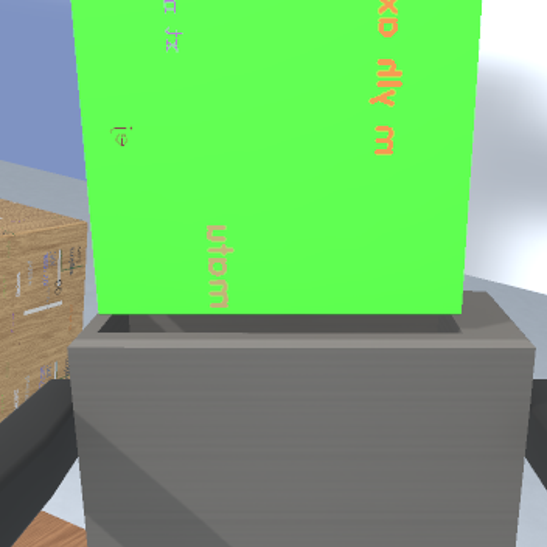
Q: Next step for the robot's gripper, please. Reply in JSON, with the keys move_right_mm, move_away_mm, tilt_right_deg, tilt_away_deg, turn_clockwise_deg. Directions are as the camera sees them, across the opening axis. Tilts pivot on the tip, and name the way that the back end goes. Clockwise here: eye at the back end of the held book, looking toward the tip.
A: {"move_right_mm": 0.0, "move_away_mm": -0.1, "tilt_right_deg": 0, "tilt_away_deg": 0, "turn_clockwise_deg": 0}
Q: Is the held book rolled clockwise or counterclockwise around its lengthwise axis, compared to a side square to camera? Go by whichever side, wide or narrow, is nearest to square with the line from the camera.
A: Clockwise
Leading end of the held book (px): (281, 296)
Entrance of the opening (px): (281, 313)
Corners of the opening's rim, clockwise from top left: (127, 295), (439, 296), (462, 333), (96, 332)
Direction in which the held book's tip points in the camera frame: [0.00, 0.94, 0.34]
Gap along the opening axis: 3 mm
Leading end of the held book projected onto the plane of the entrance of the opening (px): (281, 312)
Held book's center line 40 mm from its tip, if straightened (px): (279, 41)
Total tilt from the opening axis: 0°
